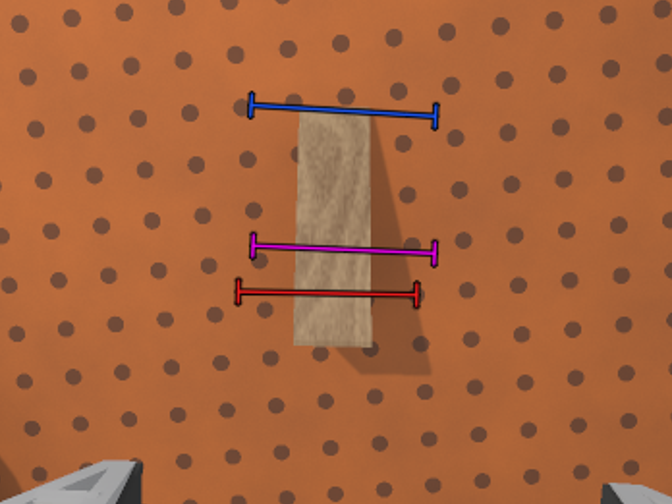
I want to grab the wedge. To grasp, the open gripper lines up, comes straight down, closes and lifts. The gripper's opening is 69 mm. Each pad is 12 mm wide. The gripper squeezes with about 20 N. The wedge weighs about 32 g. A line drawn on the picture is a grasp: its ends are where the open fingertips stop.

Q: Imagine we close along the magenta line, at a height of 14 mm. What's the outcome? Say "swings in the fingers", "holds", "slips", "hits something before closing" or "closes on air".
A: holds
